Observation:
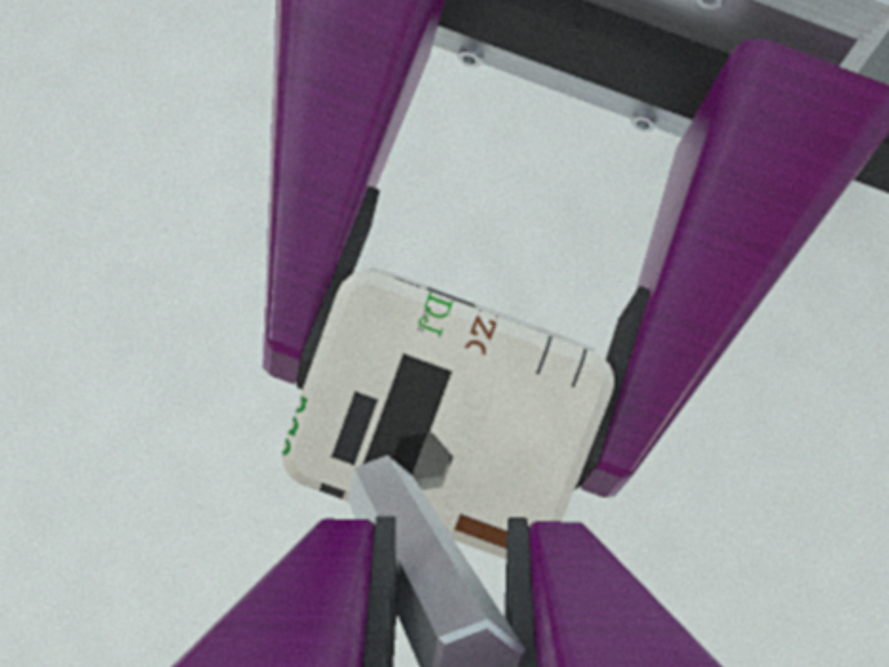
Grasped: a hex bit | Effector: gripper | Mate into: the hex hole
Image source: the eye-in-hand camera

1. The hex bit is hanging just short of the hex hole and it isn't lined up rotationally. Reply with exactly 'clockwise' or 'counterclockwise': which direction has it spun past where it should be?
counterclockwise
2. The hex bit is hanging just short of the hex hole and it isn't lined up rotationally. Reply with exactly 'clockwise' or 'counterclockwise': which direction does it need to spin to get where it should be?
clockwise
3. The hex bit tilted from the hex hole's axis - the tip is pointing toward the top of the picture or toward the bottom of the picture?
up
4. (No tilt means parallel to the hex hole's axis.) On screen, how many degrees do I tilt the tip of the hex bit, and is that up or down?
3°, down
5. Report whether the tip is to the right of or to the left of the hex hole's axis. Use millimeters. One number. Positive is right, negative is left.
-5
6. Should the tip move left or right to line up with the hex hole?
right
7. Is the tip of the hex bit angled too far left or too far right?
Too far left
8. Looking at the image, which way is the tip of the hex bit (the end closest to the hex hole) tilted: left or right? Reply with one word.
left
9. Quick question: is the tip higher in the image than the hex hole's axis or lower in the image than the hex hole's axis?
higher
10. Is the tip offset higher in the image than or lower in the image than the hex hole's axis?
higher
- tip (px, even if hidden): (380, 488)
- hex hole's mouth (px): (421, 462)
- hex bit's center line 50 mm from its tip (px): (441, 602)
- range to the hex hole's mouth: 22.8 cm
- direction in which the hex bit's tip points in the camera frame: [-0.15, -0.20, 0.97]
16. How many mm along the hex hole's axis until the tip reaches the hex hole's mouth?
Hard to tell when looking along the axis: probably 15 to 39 mm. A look from the side would help.
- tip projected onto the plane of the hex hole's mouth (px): (391, 454)
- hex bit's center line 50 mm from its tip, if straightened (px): (351, 577)
